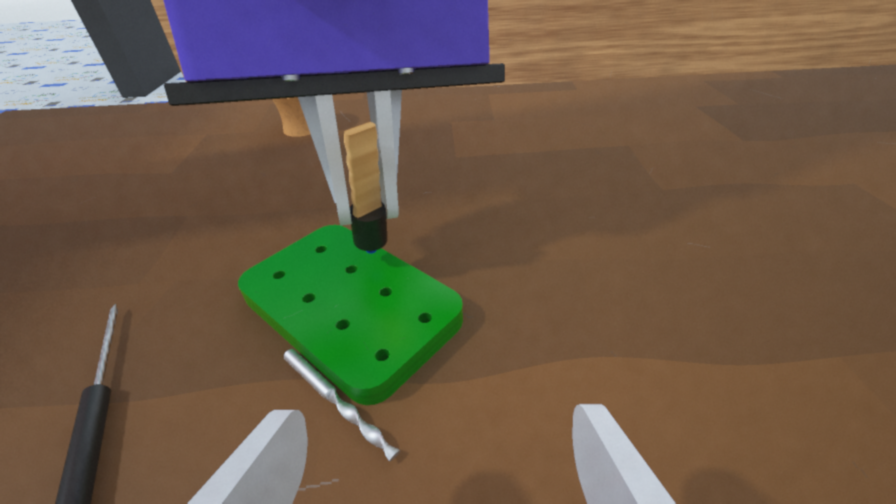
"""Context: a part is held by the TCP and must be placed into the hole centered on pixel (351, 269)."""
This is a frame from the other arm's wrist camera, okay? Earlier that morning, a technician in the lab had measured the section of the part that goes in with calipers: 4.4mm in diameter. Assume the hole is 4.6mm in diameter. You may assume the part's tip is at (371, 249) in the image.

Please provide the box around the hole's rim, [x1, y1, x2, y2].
[345, 265, 357, 273]

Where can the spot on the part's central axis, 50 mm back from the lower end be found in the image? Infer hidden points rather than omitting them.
(360, 132)

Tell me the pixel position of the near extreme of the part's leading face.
(372, 253)

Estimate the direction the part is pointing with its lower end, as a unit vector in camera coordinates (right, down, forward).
[-0.06, 0.70, 0.71]

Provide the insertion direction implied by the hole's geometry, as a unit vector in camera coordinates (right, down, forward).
[0.04, 0.77, 0.64]

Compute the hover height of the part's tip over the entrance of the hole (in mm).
5 mm

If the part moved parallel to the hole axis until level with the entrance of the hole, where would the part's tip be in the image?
(373, 259)

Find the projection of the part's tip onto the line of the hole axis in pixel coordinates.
(348, 258)

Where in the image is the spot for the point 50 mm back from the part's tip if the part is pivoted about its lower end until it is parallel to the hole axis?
(346, 125)

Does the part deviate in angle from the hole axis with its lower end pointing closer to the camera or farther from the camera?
Farther

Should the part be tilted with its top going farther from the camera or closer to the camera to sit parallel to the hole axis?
Farther

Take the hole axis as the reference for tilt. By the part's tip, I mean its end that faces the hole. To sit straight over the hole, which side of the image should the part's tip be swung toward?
Right

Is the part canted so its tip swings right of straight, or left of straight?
Left

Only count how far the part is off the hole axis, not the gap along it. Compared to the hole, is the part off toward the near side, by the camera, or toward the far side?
Toward the far side, 3 mm.
